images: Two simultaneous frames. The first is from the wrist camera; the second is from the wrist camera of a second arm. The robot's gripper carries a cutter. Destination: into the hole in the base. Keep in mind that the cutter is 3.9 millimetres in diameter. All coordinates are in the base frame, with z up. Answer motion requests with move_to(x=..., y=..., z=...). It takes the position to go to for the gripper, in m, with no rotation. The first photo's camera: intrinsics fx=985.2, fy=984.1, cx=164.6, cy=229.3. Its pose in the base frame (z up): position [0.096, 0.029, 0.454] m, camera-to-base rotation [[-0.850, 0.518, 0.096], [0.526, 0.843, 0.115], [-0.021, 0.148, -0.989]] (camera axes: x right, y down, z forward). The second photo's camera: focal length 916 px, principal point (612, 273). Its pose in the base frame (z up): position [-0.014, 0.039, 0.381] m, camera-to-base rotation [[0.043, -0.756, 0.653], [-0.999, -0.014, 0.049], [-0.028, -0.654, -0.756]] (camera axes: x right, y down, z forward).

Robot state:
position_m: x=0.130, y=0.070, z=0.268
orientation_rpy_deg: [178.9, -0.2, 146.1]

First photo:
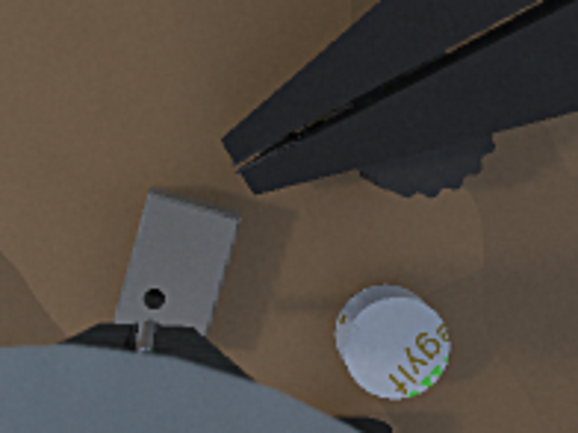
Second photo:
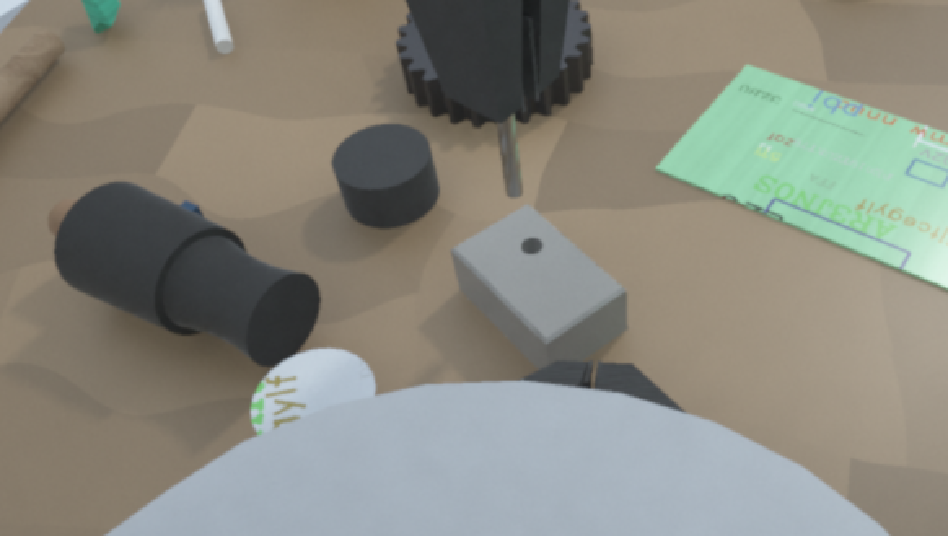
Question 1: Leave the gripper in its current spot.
move_to(x=0.130, y=0.070, z=0.268)
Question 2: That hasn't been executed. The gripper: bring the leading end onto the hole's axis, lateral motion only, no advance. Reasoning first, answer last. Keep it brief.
Now at x=0.130, y=0.070, z=0.268
Move by x=-0.002, y=-0.003, z=0.000
x: 0.130 - 0.002 = 0.128
y: 0.070 - 0.003 = 0.067
z: 0.268 + 0.000 = 0.268
Answer: move_to(x=0.128, y=0.067, z=0.268)
